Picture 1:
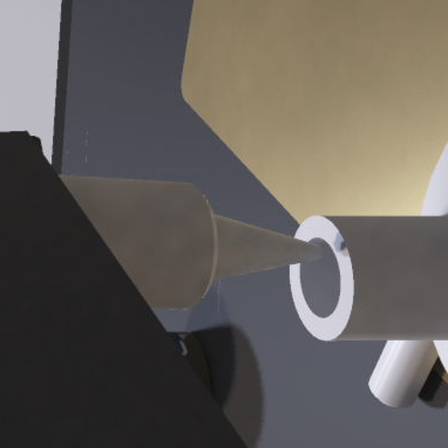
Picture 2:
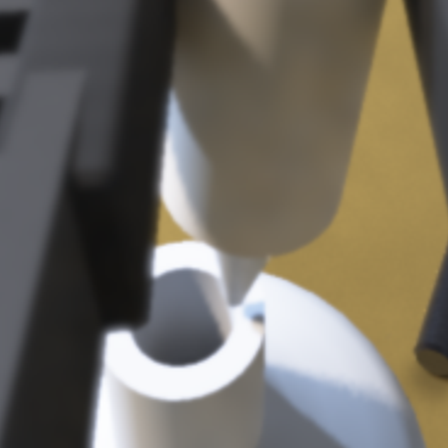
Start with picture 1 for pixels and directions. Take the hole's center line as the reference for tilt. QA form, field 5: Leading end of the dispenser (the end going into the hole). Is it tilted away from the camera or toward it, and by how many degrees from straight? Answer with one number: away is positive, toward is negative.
5°
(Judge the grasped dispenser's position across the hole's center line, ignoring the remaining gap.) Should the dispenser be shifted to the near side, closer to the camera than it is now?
No
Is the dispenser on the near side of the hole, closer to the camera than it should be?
Yes
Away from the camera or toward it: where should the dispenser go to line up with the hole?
Away from it
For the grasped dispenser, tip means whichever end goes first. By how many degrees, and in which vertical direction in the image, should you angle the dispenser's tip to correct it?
3° up
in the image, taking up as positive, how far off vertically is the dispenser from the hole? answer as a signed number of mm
+3 mm
